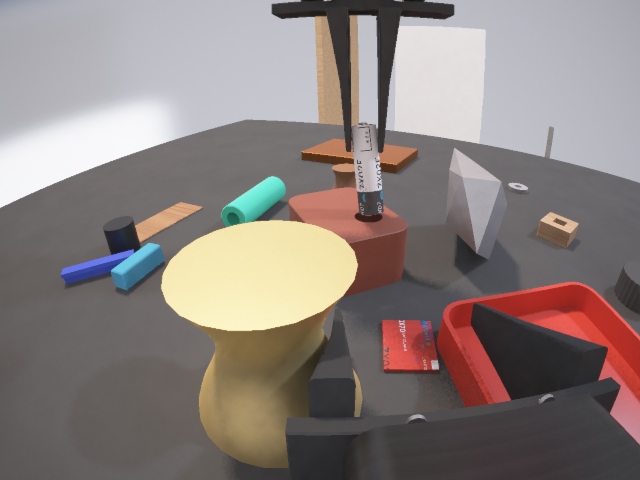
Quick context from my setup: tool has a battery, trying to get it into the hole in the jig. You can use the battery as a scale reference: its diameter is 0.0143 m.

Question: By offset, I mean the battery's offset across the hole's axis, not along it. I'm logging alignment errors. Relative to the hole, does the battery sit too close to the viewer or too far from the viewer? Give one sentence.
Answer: It sits too far from the viewer.
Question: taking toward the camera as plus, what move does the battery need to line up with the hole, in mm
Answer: +2.3 mm
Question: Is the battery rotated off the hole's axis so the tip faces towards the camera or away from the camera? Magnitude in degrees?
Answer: 11° towards
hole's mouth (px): (368, 216)
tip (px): (371, 212)
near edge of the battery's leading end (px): (371, 215)
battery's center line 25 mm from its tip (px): (367, 169)
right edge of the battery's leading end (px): (383, 211)
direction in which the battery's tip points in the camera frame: [0.12, 0.95, 0.30]
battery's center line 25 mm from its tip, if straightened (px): (372, 170)
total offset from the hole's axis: 2.8 mm
